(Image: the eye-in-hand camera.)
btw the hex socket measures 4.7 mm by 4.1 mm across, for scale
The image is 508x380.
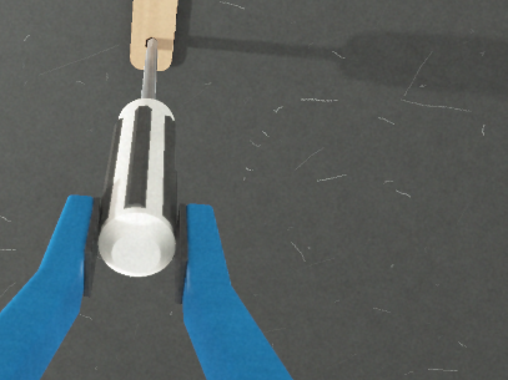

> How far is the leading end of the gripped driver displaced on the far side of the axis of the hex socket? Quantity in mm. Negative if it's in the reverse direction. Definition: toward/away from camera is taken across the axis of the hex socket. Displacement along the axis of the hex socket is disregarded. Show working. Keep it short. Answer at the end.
Tip at (152, 43), hex socket at (151, 43)
Gap along the axis ≈ 0.3 mm
Pushed straight in, it lands at (152, 43)
Its miss has a component of 0.6 px closer to the camera
Scale that way ≈ 2.72 px/mm
Offset = 0.6 / 2.72 = 0.2 mm
Final answer: -0.2
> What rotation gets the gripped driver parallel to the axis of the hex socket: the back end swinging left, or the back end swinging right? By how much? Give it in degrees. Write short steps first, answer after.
Tip at (152, 43)
50 mm back along its center line: (148, 95)
If it were straight, that would be at (138, 93)
The difference has a component of 10.2 px right
At about 3.29 px/mm, that's 10.2 / 3.29 = 3.1 mm
Its back end leans asin(3.1 / 50) = 4° that way, so its tip points left
Final answer: Left, 4°
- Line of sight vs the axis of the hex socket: 18°
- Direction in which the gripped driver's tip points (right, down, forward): [0.08, -0.58, 0.81]
